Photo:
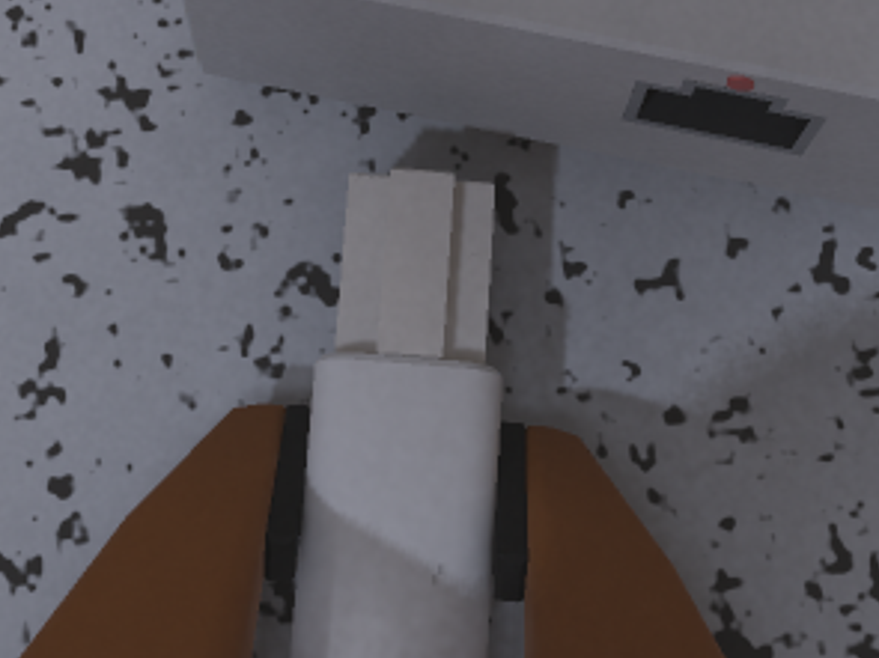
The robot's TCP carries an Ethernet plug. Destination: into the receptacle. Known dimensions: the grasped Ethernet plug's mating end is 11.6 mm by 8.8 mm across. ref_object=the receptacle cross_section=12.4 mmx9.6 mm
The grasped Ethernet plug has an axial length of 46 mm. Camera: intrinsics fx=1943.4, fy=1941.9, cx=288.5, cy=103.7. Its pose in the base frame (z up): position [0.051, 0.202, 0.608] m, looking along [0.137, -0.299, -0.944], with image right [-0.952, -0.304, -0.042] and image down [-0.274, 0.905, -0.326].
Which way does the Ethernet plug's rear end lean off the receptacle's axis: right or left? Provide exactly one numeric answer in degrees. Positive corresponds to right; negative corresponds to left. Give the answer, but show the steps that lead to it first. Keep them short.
Tip at (421, 187)
30 mm back along its center line: (394, 565)
If it were straight, that would be at (342, 556)
The difference has a component of 53.0 px right
At about 13.13 px/mm, that's 53.0 / 13.13 = 4.0 mm
Its rear end leans asin(4.0 / 30) = 8° that way, so its tip points left
Answer: 8

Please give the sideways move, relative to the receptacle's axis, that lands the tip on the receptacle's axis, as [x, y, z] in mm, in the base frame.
[-21.8, -1.8, 7.2]

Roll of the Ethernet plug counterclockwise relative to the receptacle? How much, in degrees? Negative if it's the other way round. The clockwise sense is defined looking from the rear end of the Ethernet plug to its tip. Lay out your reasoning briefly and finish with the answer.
Across its tip, its midline runs from (350, 182) to (493, 193)
Matched to the receptacle, that would run from (350, 182) to (493, 193)
So it's rolled about 0°
Answer: 0

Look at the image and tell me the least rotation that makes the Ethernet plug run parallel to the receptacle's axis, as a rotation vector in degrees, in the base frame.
[1, 0, -8]

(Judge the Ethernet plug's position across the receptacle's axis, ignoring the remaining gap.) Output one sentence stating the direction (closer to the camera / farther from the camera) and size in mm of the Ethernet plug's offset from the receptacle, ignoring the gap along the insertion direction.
The Ethernet plug is 6.4 mm farther from the camera.

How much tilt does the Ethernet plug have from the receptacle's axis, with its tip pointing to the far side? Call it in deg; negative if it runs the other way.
-1

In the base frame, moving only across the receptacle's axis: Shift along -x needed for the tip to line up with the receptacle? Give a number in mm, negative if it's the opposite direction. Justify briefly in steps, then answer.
Move right ≈ 22.1 mm, along [-1.00, -0.08, 0.03]
Move to the far side ≈ -6.4 mm, along [-0.03, 0.00, -1.00]
x: 22.1 × -1.0 + -6.4 × -0.03 = -21.9 mm
Answer: 21.9
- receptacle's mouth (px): (720, 118)
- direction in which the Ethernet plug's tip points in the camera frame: [0.09, -0.95, 0.31]
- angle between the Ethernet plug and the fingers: 47 degrees
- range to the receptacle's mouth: 15.5 cm
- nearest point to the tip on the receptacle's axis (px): (704, 218)
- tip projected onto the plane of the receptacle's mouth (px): (441, 94)
